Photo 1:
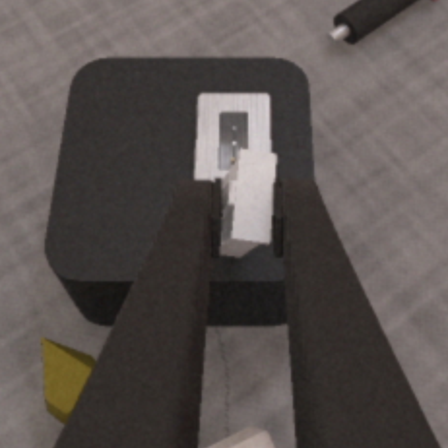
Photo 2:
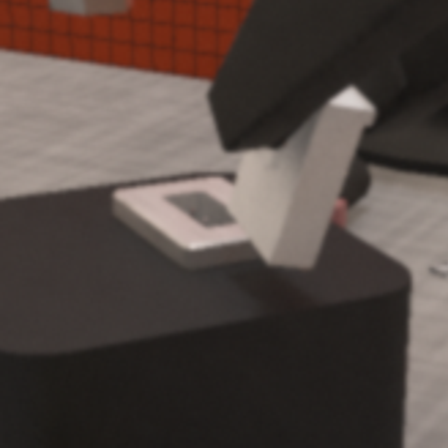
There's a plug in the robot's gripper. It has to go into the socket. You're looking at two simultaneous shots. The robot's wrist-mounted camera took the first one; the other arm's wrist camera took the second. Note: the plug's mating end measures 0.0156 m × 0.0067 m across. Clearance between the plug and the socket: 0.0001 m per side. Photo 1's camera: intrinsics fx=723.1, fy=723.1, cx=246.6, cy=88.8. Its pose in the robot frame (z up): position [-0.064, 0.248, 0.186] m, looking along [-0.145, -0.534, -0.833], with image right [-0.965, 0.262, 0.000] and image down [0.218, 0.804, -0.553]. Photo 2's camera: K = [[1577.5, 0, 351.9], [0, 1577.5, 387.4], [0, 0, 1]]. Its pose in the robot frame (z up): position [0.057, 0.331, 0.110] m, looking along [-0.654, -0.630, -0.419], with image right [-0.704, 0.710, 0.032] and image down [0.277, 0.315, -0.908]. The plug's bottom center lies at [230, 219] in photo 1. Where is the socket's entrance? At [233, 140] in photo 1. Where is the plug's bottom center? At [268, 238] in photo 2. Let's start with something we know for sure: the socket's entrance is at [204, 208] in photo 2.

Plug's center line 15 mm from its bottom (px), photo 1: [245, 204]
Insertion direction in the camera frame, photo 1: [0.00, 0.55, 0.83]
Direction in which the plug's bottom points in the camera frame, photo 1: [-0.22, 0.36, 0.91]
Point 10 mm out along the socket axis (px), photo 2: [204, 140]
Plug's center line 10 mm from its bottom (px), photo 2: [291, 170]
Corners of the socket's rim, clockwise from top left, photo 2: [159, 196], [203, 190], [251, 221], [206, 228]
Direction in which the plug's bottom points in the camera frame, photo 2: [-0.32, 0.83, 0.45]
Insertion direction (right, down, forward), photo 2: [-0.03, 0.91, 0.42]
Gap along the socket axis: 0.0022 m
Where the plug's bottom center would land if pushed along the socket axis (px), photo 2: [268, 254]
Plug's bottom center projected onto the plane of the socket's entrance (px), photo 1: [230, 223]

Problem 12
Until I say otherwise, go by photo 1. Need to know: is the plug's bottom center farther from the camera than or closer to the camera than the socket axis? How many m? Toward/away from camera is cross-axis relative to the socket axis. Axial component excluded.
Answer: 0.0208 m closer

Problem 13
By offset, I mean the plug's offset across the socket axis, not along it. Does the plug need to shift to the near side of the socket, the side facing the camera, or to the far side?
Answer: far

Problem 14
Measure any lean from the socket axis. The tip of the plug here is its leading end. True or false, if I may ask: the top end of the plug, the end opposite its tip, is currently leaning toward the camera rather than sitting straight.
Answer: True

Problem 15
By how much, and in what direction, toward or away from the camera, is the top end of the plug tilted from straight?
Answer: 12° toward the camera

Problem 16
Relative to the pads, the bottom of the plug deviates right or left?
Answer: Left

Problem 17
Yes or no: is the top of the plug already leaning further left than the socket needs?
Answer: no

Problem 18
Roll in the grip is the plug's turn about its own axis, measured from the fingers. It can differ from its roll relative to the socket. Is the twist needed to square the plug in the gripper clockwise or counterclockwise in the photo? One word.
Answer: counterclockwise

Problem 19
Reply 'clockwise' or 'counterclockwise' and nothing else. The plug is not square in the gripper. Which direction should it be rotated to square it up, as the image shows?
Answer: counterclockwise

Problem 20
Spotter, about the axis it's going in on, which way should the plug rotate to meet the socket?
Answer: Counterclockwise
